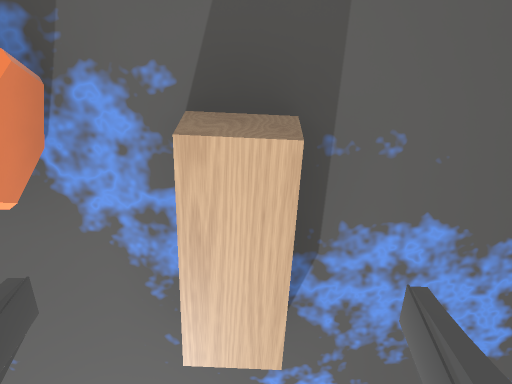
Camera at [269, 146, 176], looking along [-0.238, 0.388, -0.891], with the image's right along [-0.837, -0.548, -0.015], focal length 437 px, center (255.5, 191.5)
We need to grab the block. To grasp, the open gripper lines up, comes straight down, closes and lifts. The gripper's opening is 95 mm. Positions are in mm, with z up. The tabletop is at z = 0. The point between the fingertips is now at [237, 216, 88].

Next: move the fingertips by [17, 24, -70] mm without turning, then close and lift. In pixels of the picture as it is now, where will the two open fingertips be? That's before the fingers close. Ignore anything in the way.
[54, 202] and [285, 206]

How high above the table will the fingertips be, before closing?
19 mm

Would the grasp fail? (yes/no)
yes

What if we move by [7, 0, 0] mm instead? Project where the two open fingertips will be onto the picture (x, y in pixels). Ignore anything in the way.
[7, 282] and [380, 290]
